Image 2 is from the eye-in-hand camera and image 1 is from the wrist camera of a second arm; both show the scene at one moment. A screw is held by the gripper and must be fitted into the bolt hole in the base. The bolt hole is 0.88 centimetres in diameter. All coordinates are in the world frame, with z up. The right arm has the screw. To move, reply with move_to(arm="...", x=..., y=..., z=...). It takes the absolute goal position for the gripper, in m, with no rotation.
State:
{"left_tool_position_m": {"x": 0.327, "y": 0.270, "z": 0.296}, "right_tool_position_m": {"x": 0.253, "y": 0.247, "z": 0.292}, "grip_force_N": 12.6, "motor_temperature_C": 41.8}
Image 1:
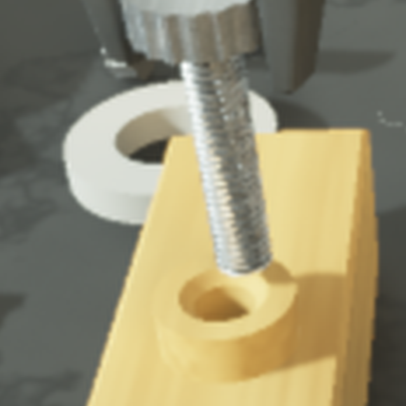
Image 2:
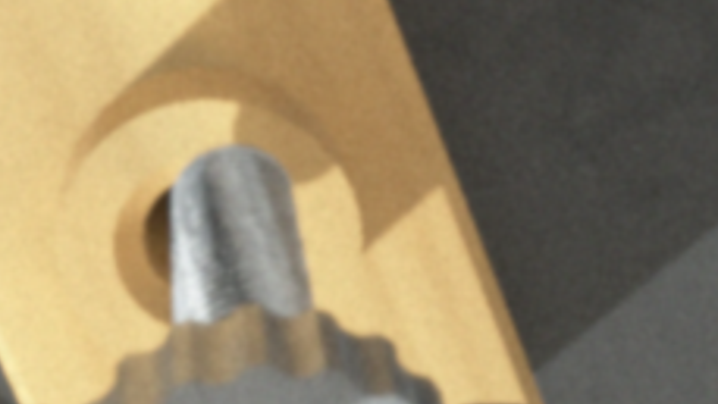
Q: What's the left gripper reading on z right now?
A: 0.296
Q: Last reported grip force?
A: 12.6 N
